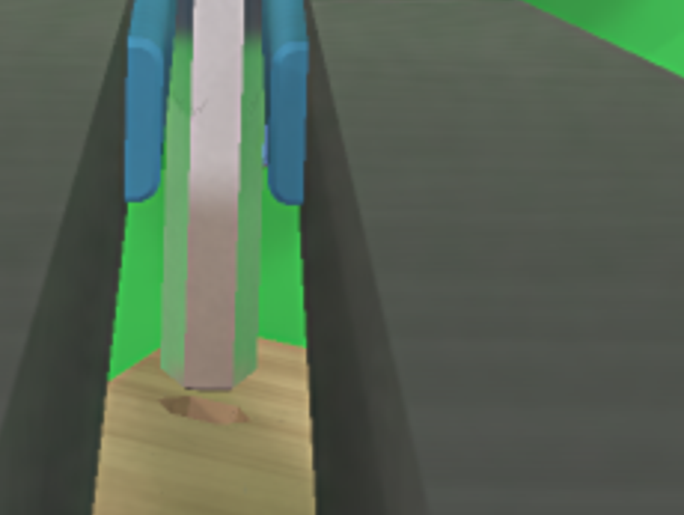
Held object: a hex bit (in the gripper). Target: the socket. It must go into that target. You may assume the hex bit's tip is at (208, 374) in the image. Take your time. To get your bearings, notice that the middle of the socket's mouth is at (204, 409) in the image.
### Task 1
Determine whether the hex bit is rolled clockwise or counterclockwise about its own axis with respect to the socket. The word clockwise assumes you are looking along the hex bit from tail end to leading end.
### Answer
counterclockwise
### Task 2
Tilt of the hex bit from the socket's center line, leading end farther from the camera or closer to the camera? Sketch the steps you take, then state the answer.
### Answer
If it were straight, the hex bit would be seen about 77° from end-on
It's seen about 64° from end-on
Its tail end leans 77 - 64 = 13° closer to the camera, so its leading end points farther from the camera
=> farther
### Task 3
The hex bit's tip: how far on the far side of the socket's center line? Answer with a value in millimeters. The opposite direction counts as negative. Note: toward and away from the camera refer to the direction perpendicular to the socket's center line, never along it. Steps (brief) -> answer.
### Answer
Leading end at (208, 374), socket at (204, 409)
Gap along the axis ≈ 3.0 mm
Pushed straight in, it lands at (202, 412)
Its miss has a component of 2.6 px closer to the camera
Scale that way ≈ 3.05 px/mm
Offset = 2.6 / 3.05 = 0.9 mm
=> -0.9
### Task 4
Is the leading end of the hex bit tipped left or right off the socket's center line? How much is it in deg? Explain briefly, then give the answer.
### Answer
Leading end at (208, 374)
30 mm back along its center line: (218, 16)
If it were straight, that would be at (271, 7)
The difference has a component of 49.8 px left
At about 12.23 px/mm, that's 49.8 / 12.23 = 4.1 mm
Its tail end leans asin(4.1 / 30) = 8° that way, so its leading end points right
=> right, 8 deg
